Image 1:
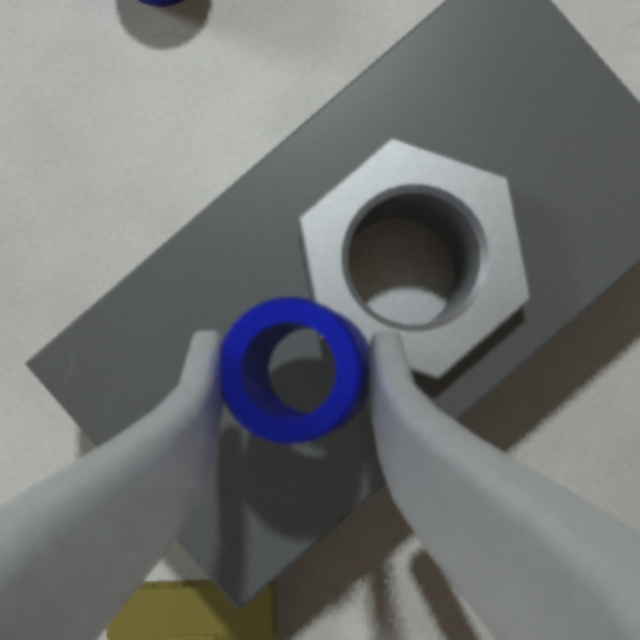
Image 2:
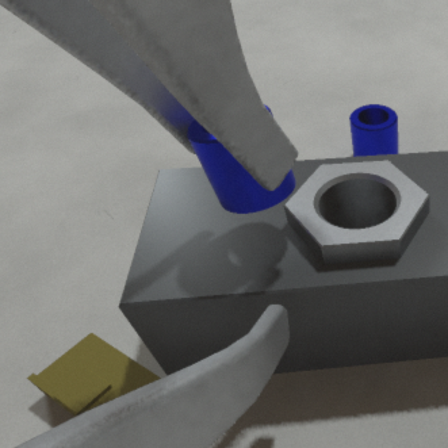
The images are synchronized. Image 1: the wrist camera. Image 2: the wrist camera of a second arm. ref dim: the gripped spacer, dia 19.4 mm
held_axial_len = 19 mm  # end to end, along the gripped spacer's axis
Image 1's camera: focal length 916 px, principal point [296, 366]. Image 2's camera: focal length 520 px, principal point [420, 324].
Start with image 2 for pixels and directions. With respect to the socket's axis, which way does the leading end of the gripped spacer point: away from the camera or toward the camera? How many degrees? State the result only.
8° toward
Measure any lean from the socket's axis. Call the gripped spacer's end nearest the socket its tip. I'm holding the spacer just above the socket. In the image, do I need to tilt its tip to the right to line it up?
No
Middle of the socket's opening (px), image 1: [415, 257]
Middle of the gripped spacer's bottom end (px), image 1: [310, 370]
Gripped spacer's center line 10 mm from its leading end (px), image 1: [298, 370]
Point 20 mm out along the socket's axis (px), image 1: [434, 239]
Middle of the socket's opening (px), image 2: [357, 199]
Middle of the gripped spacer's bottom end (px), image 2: [258, 190]
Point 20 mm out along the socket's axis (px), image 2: [350, 132]
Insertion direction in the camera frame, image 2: [-0.01, 0.61, 0.79]
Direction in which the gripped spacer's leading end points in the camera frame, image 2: [0.14, 0.68, 0.72]
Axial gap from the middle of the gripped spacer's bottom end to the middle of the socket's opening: 7.1 mm
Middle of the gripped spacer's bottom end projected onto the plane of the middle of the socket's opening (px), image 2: [264, 212]
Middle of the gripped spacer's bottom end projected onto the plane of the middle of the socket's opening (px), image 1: [309, 370]
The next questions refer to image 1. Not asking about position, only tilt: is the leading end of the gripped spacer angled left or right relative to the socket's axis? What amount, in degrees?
10° right
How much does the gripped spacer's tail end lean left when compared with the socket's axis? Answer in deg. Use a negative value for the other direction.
10
